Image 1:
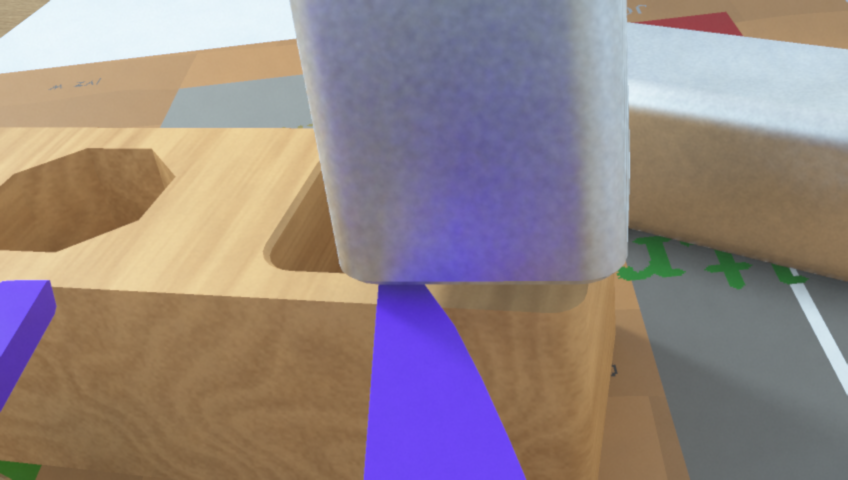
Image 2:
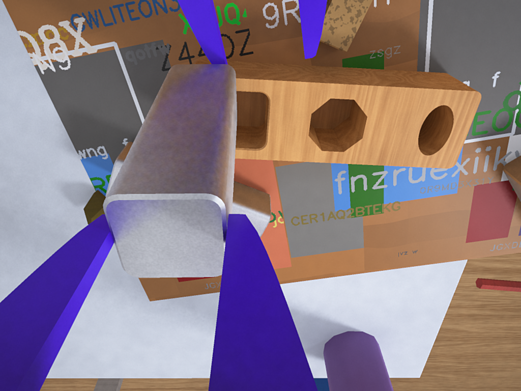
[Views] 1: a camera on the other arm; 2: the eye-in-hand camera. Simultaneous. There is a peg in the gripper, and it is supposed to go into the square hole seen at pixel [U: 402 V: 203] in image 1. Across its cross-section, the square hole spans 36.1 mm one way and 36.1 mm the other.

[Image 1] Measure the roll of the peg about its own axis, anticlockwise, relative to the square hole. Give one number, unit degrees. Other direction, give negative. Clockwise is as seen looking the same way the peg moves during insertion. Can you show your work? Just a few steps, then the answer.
Across its tip, its midline runs from (374, 220) to (619, 216)
Matched to the square hole, that would run from (376, 217) to (619, 219)
So it's rolled about 3° anticlockwise
So: 3
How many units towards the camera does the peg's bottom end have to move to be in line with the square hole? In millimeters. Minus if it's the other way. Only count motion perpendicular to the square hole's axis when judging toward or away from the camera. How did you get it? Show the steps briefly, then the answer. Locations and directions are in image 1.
Image 1: tip at (493, 218), square hole at (402, 203)
Image 2: tip at (204, 95), square hole at (237, 121)
Let g be the gap along the axis, d the offset away from image 1's camera, and s the offset to the right in image 1
s ≈ 12.9 mm
In image 1 it looks -3.9 mm out along the axis: 0.85 g + 0.52 d - 0.03 s = -3.9
In image 2 it looks -11.4 mm out along the axis: 0.36 g + 0.87 d + 0.34 s = -11.4
Solving: g = 9.3 mm, d = -22.0 mm
So: -22.0
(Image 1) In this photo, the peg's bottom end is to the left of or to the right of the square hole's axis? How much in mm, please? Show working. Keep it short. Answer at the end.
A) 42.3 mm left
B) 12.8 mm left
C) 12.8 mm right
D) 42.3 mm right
Tip at (493, 218), square hole at (402, 203)
Gap along the axis ≈ 9.3 mm
Pushed straight in, it lands at (499, 273)
Its miss has a component of 85.7 px to the right
Scale that way ≈ 6.67 px/mm
Offset = 85.7 / 6.67 = 12.8 mm
So: C
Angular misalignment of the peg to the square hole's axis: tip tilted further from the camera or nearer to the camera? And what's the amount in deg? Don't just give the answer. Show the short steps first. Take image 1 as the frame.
Tip at (493, 218)
20 mm back along its center line: (479, 77)
If it were straight, that would be at (480, 83)
The difference has a component of 6.2 px further from the camera
At about 3.45 px/mm, that's 6.2 / 3.45 = 1.8 mm
Its rear end leans asin(1.8 / 20) = 5° that way, so its tip points nearer to the camera
So: 5° nearer
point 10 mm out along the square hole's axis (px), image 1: (394, 148)
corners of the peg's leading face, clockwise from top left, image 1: (400, 168), (622, 162), (616, 284), (342, 284)
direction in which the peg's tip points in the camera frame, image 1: [0.12, 0.87, 0.48]
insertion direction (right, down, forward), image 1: [0.12, 0.82, 0.56]
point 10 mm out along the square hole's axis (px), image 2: (237, 127)
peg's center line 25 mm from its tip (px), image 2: (199, 115)
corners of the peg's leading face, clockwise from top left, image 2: (170, 65), (233, 65), (235, 123), (178, 123)
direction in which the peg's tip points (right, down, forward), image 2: [-0.02, -0.61, 0.79]
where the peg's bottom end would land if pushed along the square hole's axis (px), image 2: (206, 91)
